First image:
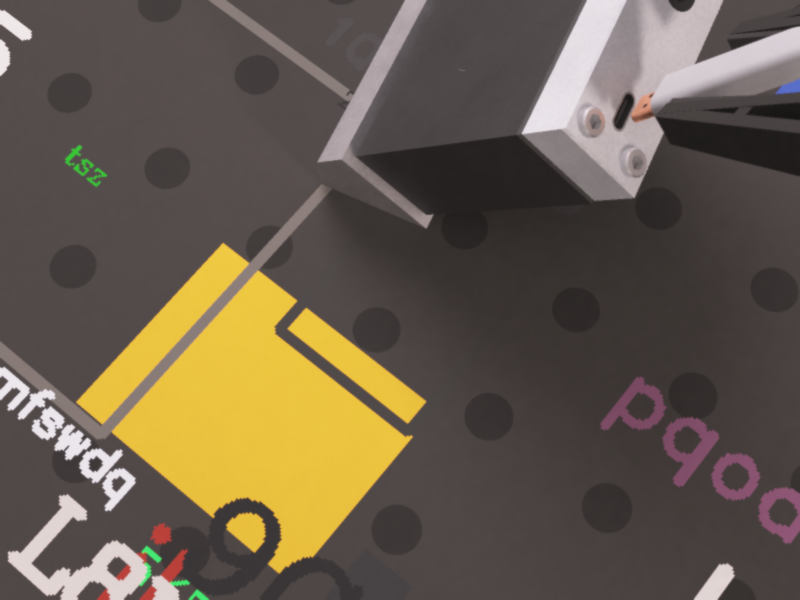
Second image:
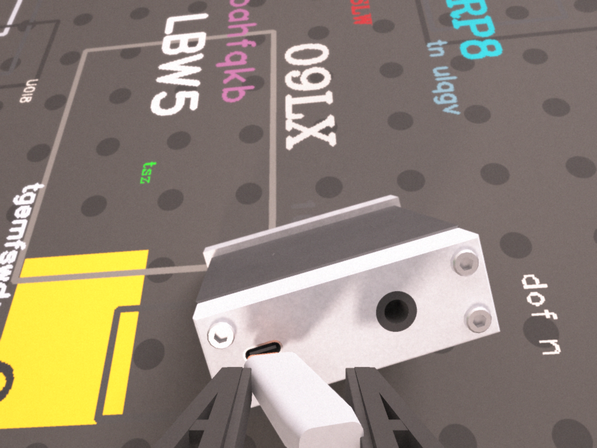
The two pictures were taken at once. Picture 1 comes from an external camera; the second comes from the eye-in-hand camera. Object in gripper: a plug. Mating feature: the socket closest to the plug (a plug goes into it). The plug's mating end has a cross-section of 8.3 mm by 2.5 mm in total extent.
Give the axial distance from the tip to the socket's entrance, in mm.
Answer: 4.3 mm

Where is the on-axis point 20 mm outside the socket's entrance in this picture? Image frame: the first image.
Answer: [694, 101]

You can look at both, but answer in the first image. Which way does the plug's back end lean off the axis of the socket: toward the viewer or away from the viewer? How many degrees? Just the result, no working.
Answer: Away, 8°

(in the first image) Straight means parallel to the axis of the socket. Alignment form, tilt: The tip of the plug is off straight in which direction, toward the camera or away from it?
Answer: The tip is off straight by 8° toward the camera.

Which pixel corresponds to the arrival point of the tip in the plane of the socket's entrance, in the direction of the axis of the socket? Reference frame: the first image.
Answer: [624, 111]

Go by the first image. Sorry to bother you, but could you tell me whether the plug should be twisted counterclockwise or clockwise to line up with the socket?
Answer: Counterclockwise

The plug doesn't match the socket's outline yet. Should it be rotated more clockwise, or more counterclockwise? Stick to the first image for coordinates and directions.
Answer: It should be rotated more counterclockwise.

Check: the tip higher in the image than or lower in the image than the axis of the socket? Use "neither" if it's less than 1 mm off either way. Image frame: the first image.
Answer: neither

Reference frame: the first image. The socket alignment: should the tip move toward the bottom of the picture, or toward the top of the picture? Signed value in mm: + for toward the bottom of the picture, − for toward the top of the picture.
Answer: 0.0

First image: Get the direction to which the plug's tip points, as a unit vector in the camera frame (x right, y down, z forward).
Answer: [-0.67, 0.18, 0.72]

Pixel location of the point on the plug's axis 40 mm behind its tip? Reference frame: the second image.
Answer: [323, 432]

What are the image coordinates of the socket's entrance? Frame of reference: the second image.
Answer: [263, 351]

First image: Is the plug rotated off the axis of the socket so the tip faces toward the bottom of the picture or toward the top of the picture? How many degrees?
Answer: Down, 10°

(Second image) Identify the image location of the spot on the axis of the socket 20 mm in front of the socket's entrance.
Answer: [265, 386]

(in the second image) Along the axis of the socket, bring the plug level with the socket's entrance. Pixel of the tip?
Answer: [263, 351]

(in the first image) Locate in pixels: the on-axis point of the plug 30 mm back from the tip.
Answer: [758, 67]

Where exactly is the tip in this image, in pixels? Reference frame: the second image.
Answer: [263, 358]

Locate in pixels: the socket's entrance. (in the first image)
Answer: [623, 111]

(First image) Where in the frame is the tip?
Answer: [638, 109]
